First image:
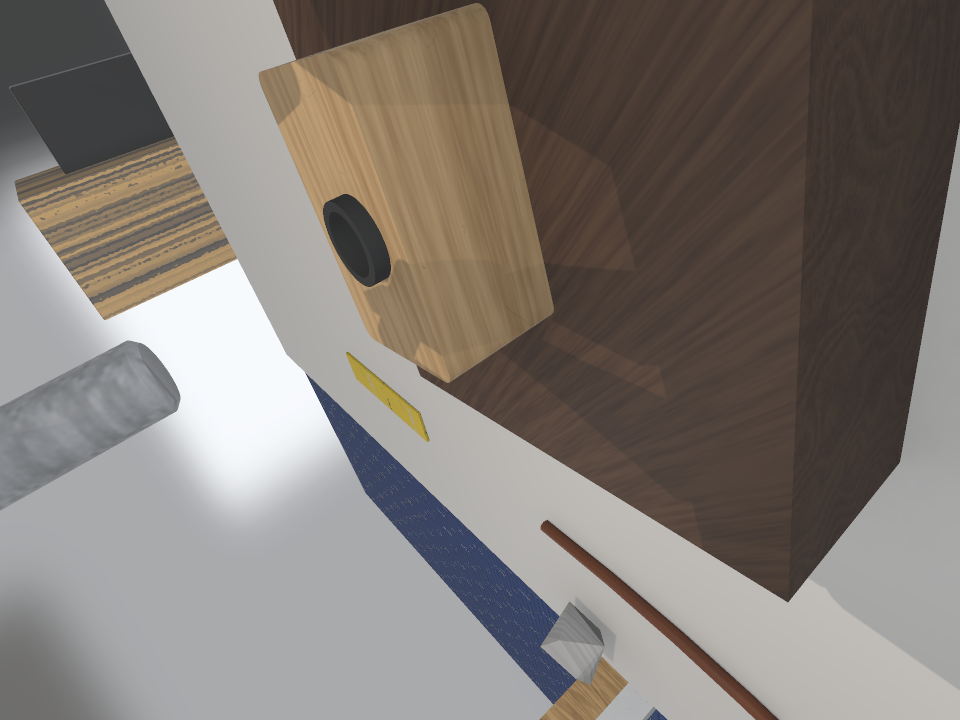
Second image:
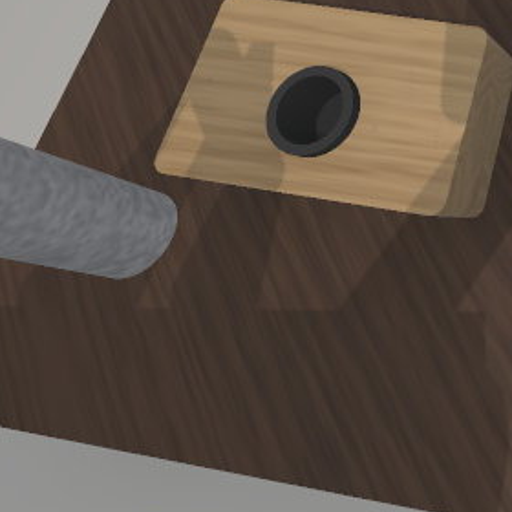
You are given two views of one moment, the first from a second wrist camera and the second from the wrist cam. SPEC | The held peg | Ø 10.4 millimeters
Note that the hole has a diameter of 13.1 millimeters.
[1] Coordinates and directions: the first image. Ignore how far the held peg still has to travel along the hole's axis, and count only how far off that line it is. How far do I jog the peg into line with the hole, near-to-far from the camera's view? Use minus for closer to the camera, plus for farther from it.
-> +21 mm

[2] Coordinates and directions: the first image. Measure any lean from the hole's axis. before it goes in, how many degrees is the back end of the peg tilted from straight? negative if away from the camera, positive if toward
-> -10°

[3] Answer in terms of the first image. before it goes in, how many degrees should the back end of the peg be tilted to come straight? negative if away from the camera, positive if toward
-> +10°

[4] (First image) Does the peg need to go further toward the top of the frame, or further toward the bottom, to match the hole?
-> Further toward the top

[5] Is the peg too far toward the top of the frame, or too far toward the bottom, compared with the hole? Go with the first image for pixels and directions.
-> Too far toward the bottom
